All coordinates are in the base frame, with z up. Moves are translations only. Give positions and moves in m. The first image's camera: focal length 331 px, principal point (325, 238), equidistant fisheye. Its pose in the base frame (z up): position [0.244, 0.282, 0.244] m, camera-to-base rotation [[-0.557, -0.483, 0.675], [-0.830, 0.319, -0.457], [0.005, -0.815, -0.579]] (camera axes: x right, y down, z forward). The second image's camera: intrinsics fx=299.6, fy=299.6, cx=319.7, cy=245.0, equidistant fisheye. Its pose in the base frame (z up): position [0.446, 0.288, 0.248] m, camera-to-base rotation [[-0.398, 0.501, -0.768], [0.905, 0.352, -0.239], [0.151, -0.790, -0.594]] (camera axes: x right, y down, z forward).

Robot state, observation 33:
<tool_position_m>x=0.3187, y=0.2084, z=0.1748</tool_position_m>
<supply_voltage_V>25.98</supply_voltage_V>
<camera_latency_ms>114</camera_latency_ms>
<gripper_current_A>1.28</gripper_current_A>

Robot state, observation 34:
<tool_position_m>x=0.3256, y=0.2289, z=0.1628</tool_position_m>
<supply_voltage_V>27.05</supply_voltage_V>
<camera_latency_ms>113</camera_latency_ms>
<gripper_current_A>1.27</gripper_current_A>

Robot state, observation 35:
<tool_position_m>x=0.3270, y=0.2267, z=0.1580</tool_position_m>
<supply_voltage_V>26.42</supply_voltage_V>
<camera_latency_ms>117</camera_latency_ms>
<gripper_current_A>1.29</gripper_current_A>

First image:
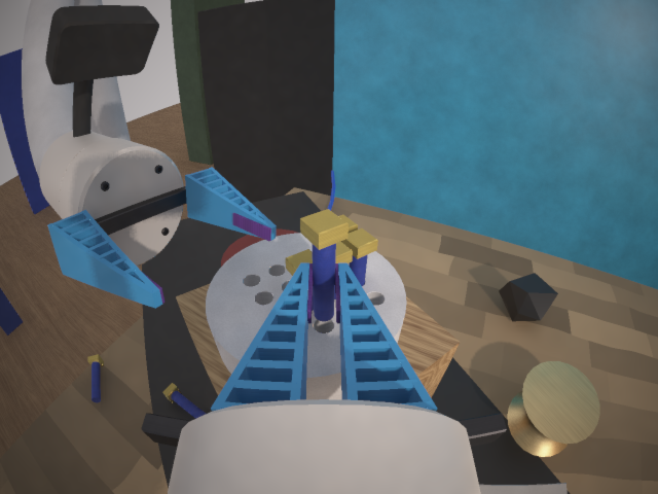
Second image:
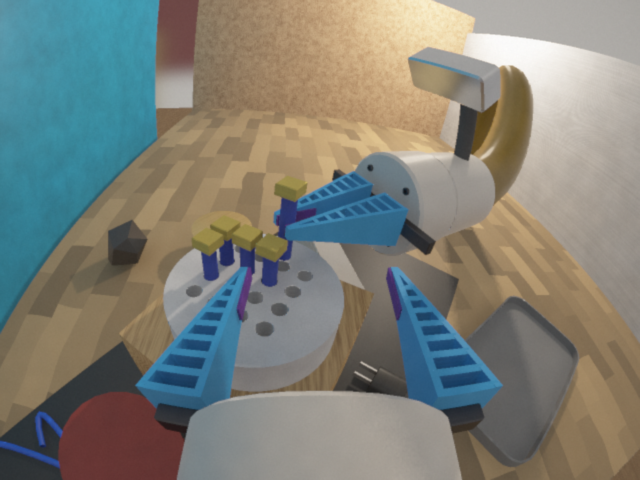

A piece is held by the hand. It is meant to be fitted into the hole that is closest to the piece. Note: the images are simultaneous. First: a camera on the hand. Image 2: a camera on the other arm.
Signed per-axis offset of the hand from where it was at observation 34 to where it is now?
x=0.0014, y=-0.0022, z=-0.0048
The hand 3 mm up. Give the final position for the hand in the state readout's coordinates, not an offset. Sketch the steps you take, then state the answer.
Now at x=0.3270, y=0.2267, z=0.1580
Move by x=0.0000, y=0.0000, z=0.0030
x: 0.3270 + 0.0000 = 0.3270
y: 0.2267 + 0.0000 = 0.2267
z: 0.1580 + 0.0030 = 0.1610
Answer: x=0.3270, y=0.2267, z=0.1610
